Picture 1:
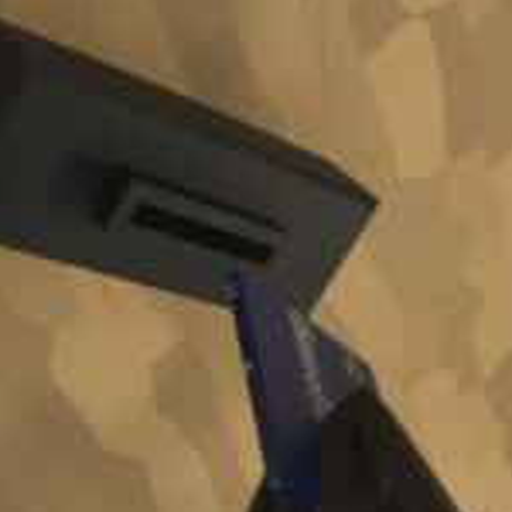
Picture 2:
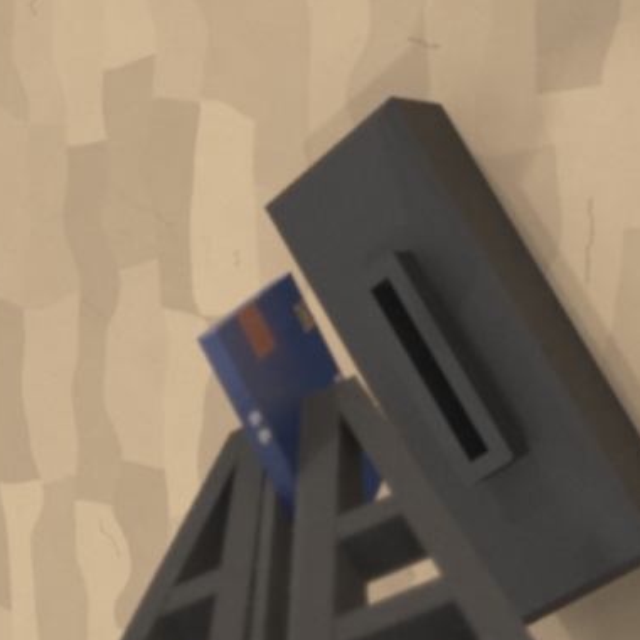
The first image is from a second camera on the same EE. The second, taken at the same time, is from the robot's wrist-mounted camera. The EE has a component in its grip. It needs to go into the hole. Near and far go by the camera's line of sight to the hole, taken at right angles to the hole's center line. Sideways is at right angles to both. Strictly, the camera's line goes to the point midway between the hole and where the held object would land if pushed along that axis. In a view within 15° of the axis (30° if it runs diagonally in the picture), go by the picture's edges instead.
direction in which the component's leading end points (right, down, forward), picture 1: [-0.22, -0.74, 0.64]
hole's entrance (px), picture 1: [206, 235]
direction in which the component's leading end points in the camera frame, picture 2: [0.15, -0.30, 0.94]
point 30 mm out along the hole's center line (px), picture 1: [335, 364]
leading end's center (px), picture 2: [332, 374]
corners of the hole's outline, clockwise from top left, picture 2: [369, 289], [387, 276], [489, 451], [470, 463]
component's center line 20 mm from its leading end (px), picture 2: [298, 422]
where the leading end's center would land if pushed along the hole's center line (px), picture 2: [420, 355]
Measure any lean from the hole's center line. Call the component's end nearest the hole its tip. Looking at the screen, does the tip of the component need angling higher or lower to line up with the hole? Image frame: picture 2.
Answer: Lower
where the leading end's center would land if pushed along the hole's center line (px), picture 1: [216, 239]
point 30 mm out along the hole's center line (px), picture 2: [293, 400]
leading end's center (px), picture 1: [301, 322]
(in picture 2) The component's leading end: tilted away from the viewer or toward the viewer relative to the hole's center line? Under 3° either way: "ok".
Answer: away
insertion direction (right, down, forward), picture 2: [0.51, -0.17, 0.84]
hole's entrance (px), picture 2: [428, 369]
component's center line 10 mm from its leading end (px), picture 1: [316, 379]
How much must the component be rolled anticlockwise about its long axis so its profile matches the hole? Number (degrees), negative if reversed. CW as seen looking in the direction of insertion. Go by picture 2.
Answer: 10
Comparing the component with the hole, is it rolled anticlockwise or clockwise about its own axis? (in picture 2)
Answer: clockwise
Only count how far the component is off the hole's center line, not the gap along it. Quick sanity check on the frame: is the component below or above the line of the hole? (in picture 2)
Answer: Above
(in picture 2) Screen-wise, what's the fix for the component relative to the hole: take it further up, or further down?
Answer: Take it further down on the screen.
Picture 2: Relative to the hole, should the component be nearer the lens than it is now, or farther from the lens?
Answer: Nearer
